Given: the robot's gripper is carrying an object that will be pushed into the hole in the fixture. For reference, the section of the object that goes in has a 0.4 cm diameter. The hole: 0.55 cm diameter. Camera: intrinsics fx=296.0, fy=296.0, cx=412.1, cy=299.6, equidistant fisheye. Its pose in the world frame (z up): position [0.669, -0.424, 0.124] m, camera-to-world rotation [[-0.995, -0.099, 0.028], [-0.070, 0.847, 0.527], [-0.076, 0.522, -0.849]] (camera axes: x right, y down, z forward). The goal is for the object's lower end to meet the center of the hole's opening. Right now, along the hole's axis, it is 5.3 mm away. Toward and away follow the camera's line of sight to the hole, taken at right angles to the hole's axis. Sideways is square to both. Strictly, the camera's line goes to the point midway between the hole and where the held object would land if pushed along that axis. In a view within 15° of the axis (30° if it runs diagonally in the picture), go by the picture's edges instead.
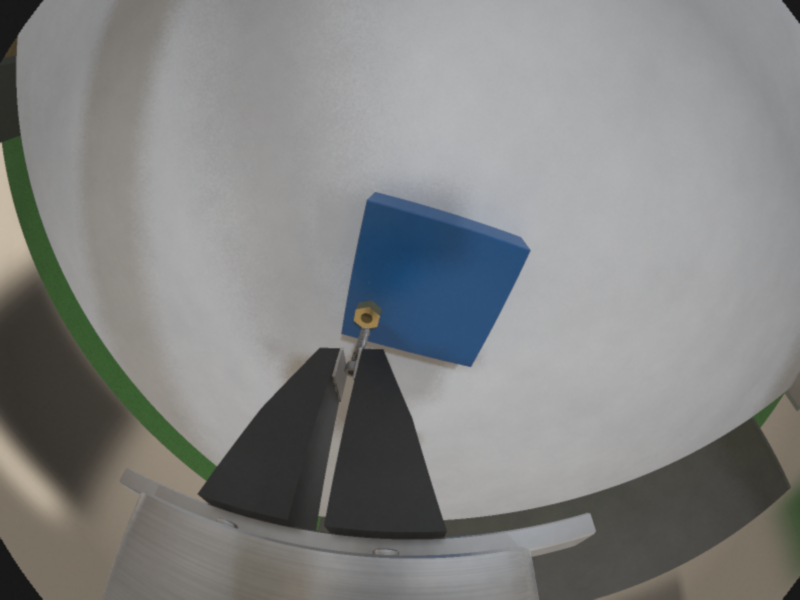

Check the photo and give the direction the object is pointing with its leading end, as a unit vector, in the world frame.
[-0.02, -0.09, -1.00]
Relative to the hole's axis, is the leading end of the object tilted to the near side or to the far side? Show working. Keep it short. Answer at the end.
If it were straight, the object would be seen about 40° from end-on
It's seen about 45° from end-on
Its rear end leans 45 - 40 = 5° to the far side, so its leading end points to the near side
So: near side
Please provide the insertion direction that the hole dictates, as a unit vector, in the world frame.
[0.00, 0.00, -1.00]
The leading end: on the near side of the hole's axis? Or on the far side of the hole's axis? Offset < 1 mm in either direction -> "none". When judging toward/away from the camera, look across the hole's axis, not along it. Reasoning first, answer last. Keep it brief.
Leading end at (365, 330), hole at (366, 318)
Gap along the axis ≈ 5.3 mm
Pushed straight in, it lands at (368, 323)
Its miss has a component of 3.9 px to the far side
Scale that way ≈ 1.82 px/mm
Offset = 3.9 / 1.82 = 2.1 mm
So: far side
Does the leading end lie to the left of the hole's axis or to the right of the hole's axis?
right
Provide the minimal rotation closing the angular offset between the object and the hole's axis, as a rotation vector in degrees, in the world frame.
[5, -1, 0]
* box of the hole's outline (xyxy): [360, 313, 372, 323]
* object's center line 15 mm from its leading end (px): (357, 356)
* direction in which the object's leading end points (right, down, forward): [0.10, -0.60, 0.80]
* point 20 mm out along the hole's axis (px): (356, 348)
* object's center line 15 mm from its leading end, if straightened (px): (357, 354)
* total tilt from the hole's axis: 5°
